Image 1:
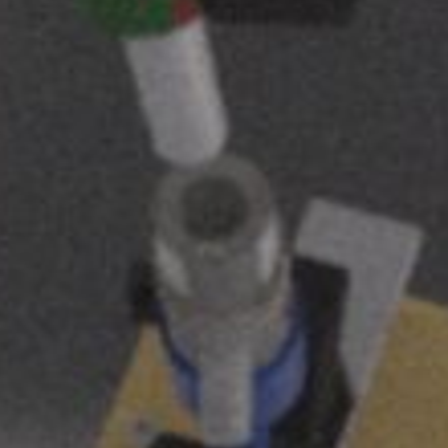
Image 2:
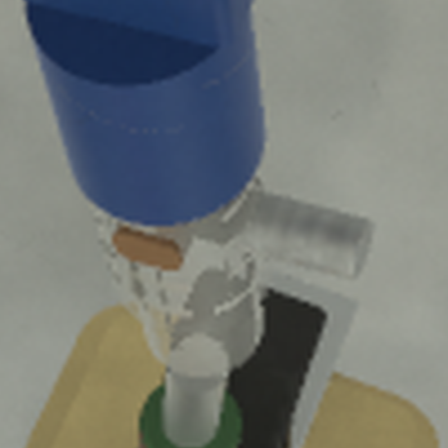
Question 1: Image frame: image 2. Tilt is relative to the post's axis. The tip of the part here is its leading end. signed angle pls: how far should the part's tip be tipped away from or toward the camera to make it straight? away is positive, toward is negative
+7°
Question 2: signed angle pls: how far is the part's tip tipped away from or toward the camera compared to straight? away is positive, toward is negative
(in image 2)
-7°
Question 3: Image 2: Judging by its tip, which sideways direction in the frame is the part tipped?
Right
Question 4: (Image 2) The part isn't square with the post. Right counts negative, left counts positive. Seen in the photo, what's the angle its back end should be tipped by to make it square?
-9°
